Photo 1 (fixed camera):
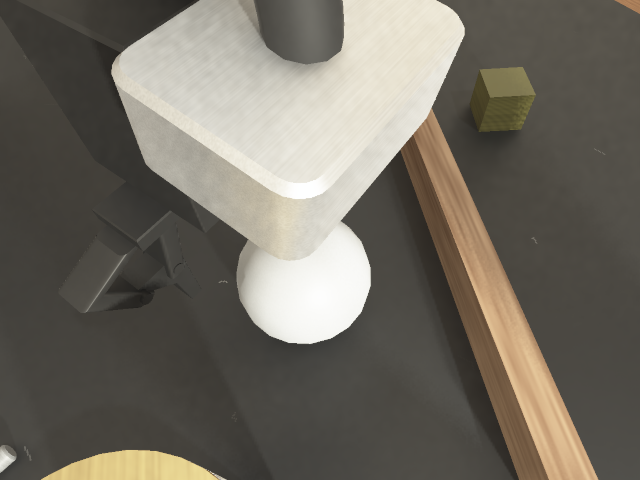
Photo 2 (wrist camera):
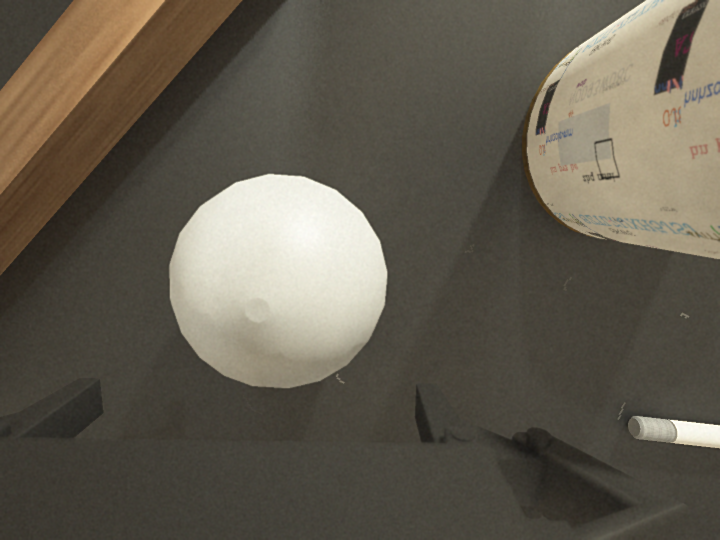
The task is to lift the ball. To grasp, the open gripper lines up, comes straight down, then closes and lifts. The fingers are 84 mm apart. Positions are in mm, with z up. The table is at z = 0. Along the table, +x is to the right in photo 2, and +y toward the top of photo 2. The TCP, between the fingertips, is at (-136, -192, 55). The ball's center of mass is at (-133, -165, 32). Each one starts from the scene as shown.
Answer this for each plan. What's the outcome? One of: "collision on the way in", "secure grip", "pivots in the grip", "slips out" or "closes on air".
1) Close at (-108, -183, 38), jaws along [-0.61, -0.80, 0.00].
slips out
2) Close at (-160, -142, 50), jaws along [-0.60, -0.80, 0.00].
closes on air
